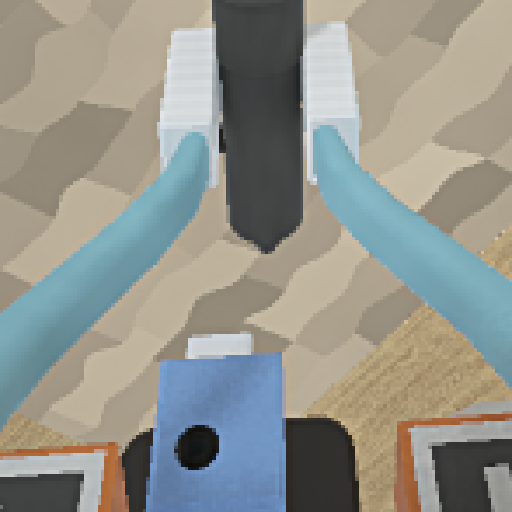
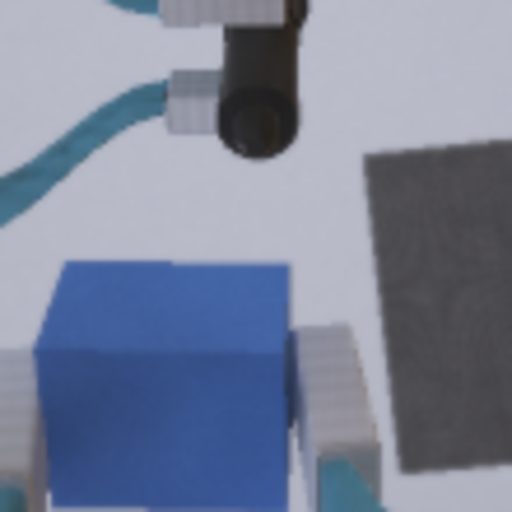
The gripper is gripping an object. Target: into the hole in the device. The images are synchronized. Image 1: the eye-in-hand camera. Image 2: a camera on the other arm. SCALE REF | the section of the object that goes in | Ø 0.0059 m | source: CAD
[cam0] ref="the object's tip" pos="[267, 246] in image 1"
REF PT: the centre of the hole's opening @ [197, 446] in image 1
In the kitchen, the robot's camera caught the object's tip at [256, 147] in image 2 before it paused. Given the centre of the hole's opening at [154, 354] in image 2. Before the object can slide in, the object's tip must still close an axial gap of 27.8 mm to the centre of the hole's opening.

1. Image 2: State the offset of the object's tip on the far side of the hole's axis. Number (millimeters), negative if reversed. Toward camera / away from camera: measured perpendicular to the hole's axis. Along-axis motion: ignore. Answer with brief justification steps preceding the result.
Image 2: leading end at [256, 147], hole at [154, 354]
Image 1: leading end at [267, 246], hole at [197, 446]
Let g be the gap along the axis, d the offset away from image 2's camera, and s the offset to the right in image 2
s ≈ 7.6 mm
In image 2 it looks 27.5 mm out along the axis: 0.63 g - 0.78 d + 0.03 s = 27.5
In image 1 it looks 12.2 mm across the axis (right is positive): -1.0 d - 0.06 s = 12.2
Solving: g = 27.6 mm, d = -12.7 mm
Final answer: -12.7
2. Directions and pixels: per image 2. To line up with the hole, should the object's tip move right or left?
left
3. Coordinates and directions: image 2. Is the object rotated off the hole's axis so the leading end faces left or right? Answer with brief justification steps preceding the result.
Leading end at [256, 147]
30 mm back along its center line: [261, 52]
If it were straight, that would be at [268, 51]
The difference has a component of 7.2 px left
At about 6.69 px/mm, that's 7.2 / 6.69 = 1.1 mm
Its rear end leans asin(1.1 / 30) = 2° that way, so its leading end points right
Final answer: right
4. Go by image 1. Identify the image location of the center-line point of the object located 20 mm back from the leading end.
[263, 142]
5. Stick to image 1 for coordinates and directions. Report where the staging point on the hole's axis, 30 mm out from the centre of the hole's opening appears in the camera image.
[187, 296]
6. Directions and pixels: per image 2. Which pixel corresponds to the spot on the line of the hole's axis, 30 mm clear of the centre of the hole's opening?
[185, 211]
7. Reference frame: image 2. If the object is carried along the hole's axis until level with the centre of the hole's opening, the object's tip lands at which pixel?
[240, 272]
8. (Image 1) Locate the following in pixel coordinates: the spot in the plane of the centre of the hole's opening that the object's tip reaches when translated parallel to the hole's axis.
[270, 379]
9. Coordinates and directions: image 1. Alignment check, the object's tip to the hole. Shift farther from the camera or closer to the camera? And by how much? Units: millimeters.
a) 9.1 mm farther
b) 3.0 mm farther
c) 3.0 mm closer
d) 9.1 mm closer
d
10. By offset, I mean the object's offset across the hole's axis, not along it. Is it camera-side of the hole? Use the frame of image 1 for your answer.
No.
